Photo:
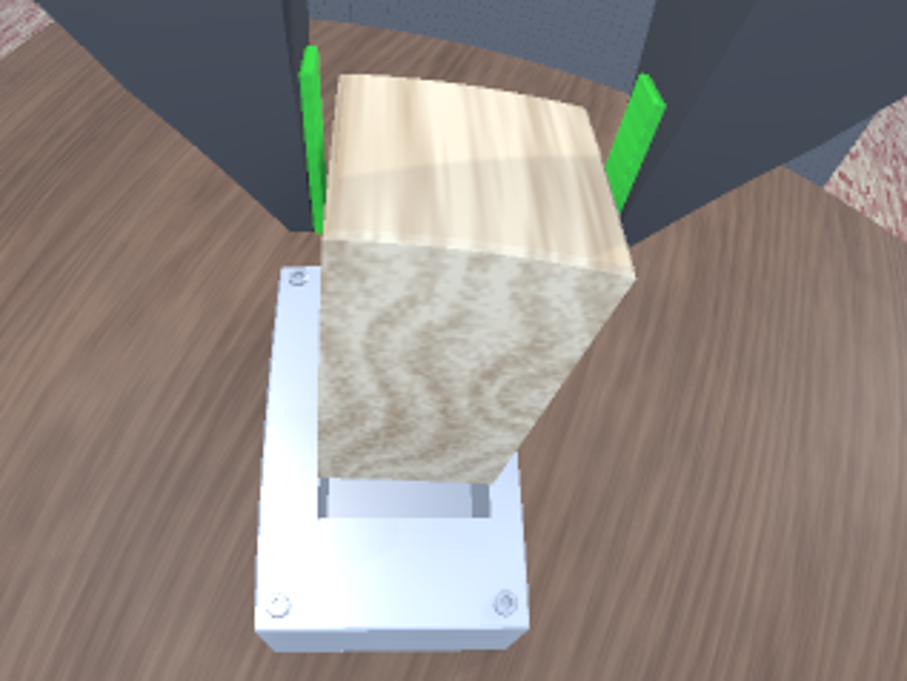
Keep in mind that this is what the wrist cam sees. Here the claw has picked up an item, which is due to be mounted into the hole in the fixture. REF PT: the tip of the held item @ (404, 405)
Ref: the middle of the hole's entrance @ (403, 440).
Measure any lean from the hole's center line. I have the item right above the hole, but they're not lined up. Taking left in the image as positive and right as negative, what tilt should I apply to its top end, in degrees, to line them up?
5°

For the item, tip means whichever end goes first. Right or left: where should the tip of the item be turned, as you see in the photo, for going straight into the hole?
right

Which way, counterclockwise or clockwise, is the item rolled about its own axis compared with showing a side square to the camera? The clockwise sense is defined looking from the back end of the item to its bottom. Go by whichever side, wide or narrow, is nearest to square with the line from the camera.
counterclockwise

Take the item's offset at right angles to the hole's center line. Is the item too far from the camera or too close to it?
Too far from the camera, by 2.3 mm.

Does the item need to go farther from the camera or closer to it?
Closer to the camera, by 2.3 mm.
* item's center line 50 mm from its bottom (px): (446, 255)
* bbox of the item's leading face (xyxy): [321, 337, 487, 482]
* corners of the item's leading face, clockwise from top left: (327, 337), (478, 347), (487, 482), (321, 475)
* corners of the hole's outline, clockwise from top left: (323, 373), (480, 374), (491, 518), (317, 518)
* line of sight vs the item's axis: 31°
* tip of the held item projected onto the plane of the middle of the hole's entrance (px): (402, 432)
